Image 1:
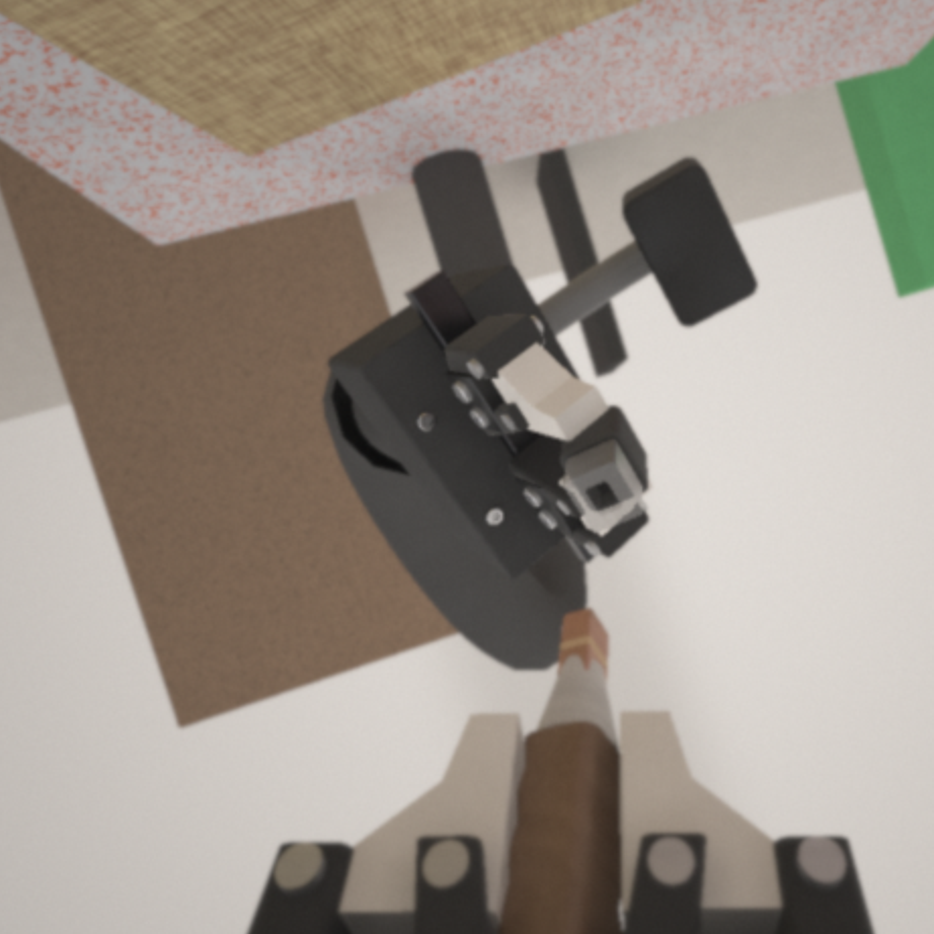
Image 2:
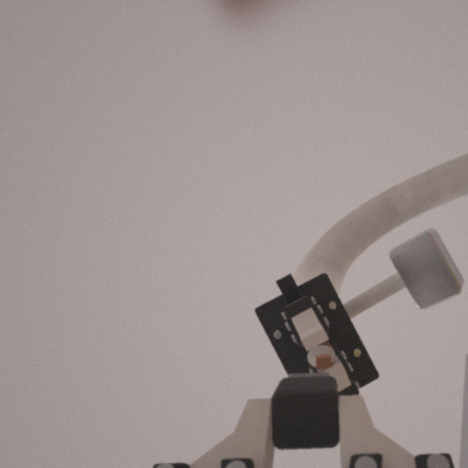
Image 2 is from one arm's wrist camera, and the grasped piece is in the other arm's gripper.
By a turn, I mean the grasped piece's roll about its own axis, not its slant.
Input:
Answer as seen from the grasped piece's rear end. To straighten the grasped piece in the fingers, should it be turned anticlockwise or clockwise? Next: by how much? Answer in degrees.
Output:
22° clockwise
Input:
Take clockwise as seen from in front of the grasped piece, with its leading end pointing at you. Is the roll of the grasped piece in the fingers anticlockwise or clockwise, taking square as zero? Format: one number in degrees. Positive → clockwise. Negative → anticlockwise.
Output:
22
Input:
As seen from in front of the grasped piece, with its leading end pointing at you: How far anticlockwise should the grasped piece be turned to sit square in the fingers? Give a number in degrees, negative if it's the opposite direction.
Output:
22
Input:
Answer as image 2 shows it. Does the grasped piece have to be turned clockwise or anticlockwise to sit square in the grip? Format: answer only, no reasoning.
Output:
anticlockwise
